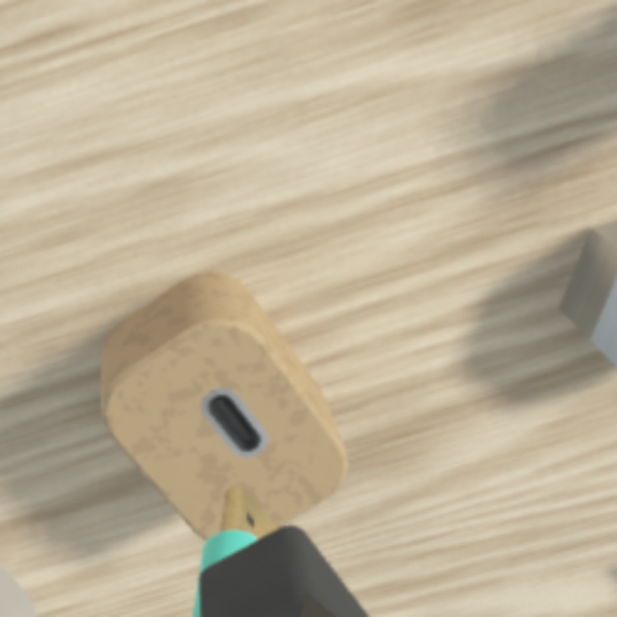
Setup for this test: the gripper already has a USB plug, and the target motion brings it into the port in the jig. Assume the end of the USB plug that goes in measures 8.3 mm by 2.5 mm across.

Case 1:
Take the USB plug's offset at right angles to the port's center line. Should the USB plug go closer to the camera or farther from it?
Closer
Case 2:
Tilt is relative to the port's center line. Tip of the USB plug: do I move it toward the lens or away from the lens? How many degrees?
Away from the lens, 10°
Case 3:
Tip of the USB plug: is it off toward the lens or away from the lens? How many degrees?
Toward the lens, 10°
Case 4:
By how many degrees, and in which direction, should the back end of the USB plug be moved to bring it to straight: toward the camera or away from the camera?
10°, toward the camera
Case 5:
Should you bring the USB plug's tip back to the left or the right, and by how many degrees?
The left, 14°
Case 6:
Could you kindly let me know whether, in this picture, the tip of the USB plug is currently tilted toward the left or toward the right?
The tip is tilted toward the right.
